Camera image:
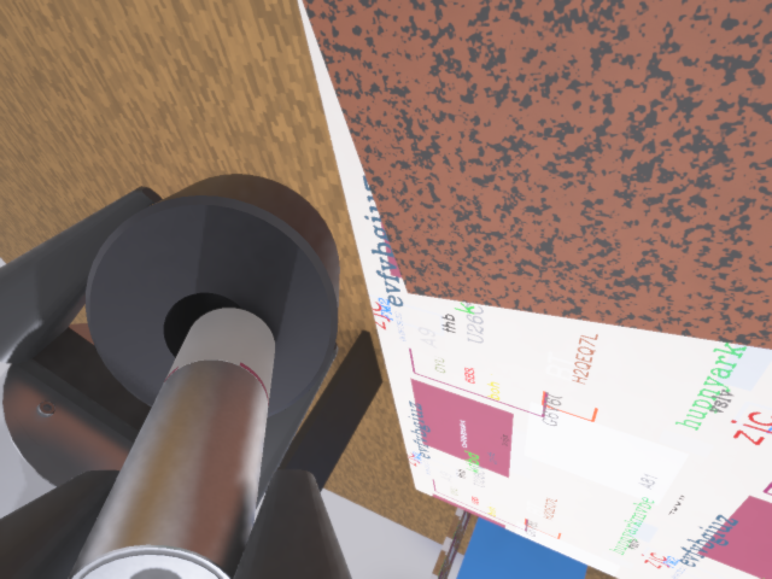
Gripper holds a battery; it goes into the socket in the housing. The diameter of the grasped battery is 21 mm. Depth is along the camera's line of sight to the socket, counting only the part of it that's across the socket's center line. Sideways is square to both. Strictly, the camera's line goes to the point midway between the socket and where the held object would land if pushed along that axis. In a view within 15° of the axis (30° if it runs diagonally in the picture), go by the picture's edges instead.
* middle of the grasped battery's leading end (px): x=231, y=347
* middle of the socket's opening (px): x=208, y=334
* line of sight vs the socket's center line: 28 degrees
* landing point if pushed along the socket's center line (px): x=233, y=343
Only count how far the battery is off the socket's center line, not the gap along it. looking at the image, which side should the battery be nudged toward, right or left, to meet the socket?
left
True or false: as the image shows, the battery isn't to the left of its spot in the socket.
True
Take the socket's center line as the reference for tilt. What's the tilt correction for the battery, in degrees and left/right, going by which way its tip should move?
4° right
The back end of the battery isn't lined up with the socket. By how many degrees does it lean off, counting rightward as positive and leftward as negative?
+4°
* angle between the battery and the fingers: 8 degrees
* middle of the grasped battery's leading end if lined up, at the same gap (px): x=206, y=338
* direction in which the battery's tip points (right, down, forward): [-0.13, -0.34, 0.93]
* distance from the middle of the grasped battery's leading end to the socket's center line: 6.3 mm
